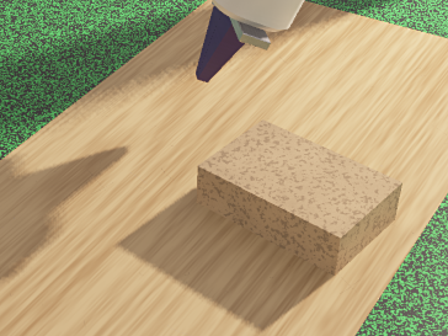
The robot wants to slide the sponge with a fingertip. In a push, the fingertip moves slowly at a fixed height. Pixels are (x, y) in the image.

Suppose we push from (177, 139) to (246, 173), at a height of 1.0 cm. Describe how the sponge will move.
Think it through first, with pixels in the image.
In the image, it goes mostly right.
The center of mass is at (296, 192). Projected to the push's height, it's at (295, 198).
The push's line passes through the center of mass.
Pushing right, through the center of mass, slides it with almost no turn.
Answer: It slides along with almost no turn.
